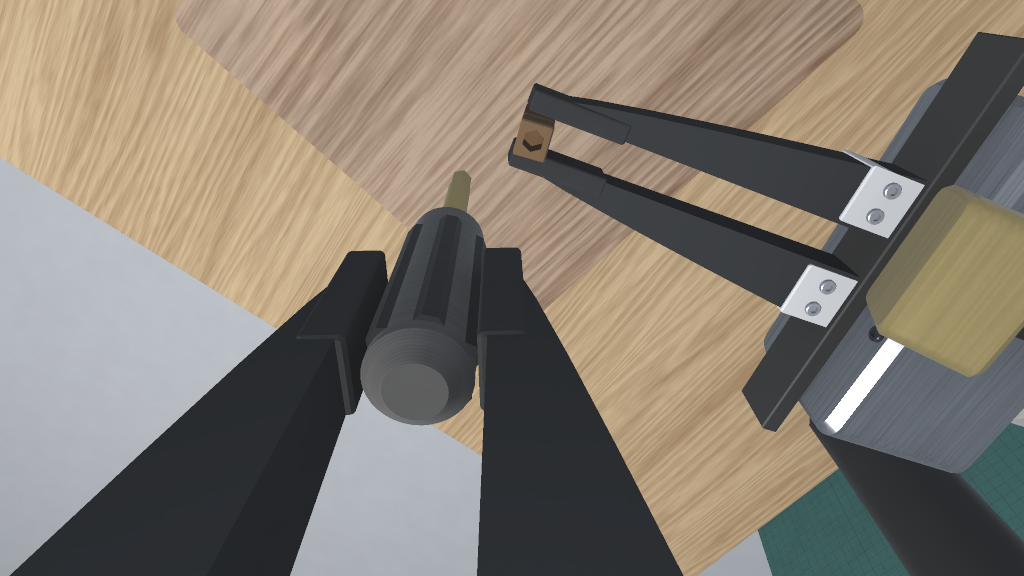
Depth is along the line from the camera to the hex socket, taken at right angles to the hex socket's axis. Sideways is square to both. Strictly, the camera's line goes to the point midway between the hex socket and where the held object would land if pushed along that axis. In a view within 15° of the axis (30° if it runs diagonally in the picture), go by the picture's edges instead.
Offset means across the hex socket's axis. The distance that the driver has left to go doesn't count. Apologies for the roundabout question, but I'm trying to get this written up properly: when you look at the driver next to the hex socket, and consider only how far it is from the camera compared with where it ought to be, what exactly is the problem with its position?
It's too far from the camera
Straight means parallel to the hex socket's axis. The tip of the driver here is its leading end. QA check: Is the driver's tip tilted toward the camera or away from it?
The tip is tilted 3° away from the camera.
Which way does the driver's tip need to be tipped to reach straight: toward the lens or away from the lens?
Toward the lens, by 3°.
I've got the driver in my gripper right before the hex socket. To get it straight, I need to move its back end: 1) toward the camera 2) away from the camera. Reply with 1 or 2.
2
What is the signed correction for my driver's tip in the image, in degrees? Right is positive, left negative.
5°
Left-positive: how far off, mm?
13.5 mm
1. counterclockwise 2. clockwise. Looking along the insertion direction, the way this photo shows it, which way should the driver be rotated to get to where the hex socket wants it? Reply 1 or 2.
1
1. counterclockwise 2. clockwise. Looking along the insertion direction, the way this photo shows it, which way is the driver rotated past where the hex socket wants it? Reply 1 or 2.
2
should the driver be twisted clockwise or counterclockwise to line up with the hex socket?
counterclockwise
